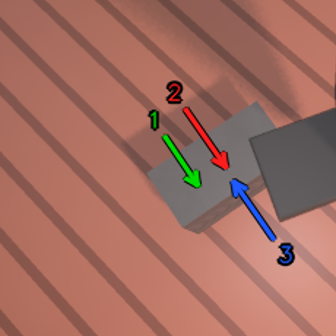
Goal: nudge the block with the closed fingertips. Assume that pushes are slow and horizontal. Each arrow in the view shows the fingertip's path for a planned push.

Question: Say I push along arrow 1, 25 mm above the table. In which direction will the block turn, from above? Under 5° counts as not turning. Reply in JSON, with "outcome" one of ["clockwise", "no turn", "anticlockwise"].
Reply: {"outcome": "anticlockwise"}
